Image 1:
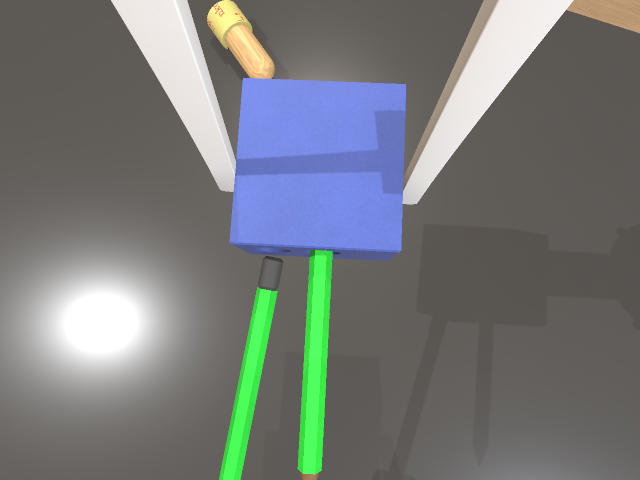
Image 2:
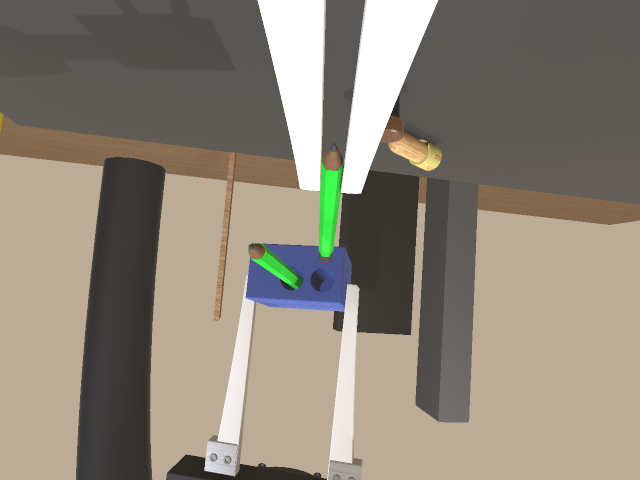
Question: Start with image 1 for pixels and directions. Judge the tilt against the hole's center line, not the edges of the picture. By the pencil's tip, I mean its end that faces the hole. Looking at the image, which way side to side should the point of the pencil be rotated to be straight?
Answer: Left
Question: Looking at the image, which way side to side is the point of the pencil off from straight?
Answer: Right
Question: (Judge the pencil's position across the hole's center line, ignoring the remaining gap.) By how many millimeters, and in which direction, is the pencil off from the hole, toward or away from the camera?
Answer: 11.5 mm away from the camera
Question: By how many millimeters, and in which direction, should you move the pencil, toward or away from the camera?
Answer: 11.5 mm toward the camera
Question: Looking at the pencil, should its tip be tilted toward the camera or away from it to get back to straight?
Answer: away
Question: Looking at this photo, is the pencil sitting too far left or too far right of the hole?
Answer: It's sitting too far right.
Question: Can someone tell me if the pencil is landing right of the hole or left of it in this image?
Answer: It's landing right of it.
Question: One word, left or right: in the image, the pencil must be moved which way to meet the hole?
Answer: left
